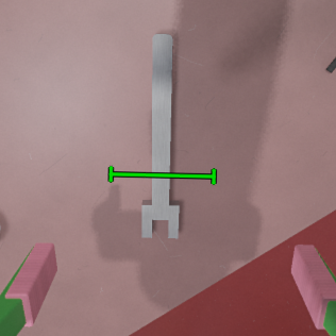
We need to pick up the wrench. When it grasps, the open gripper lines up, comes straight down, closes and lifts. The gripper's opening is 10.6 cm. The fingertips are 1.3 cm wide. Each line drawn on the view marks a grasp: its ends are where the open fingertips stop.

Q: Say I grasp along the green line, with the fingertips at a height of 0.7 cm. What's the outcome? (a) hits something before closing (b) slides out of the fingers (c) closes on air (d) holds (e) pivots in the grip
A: d
